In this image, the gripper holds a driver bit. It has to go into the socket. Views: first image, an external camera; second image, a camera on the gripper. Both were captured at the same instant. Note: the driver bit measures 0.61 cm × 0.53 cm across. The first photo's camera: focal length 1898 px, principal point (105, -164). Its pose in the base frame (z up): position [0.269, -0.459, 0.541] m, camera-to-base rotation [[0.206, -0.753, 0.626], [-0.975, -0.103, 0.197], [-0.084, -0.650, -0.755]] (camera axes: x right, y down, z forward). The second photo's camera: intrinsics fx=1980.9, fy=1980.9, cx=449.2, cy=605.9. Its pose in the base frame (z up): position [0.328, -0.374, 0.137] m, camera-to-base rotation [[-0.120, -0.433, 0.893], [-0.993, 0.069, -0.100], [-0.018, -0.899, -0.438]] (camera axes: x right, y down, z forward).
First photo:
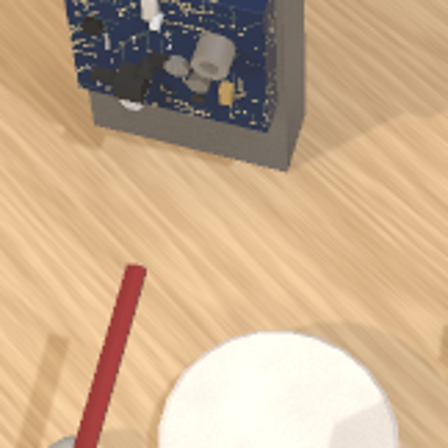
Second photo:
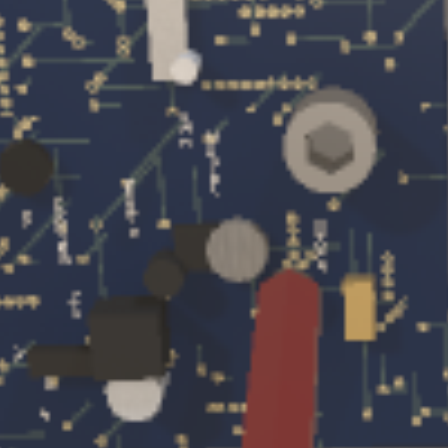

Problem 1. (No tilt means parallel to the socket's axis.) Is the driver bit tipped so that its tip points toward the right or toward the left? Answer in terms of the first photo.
Its tip points toward the left.
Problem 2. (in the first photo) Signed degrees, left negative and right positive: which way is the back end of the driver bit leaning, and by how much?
+3°
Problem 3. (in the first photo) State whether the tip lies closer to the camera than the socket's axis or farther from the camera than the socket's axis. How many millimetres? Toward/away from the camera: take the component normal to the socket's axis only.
1.9 mm closer
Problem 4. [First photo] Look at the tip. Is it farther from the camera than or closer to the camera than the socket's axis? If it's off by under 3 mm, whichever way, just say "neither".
neither
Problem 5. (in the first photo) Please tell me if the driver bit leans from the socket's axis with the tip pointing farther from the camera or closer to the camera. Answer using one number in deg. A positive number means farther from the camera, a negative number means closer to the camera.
-6
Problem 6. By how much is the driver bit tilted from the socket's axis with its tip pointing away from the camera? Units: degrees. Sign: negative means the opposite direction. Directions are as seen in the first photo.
-6
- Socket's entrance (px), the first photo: (209, 68)
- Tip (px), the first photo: (137, 267)
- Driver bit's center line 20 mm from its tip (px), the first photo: (116, 338)
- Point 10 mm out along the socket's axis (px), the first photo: (199, 96)
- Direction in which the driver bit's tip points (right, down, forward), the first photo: [0.28, -0.81, 0.51]
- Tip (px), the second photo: (290, 298)
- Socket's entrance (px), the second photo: (329, 148)
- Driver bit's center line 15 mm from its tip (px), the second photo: (284, 371)
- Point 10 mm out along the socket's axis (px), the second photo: (325, 168)
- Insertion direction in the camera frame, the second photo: [0.00, -0.44, 0.90]
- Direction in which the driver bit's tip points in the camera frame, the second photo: [-0.04, -0.54, 0.84]
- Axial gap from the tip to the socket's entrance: 66.9 mm
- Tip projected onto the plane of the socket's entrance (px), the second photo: (329, 132)
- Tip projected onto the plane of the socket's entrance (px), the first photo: (209, 64)
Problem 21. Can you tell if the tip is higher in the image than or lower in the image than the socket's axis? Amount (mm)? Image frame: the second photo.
1.9 mm higher
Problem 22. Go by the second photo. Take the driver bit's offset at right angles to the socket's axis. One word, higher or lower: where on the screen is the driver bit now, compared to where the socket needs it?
higher
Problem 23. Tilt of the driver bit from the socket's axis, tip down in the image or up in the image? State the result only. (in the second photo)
Up
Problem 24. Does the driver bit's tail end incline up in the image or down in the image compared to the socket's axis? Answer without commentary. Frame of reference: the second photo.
Down
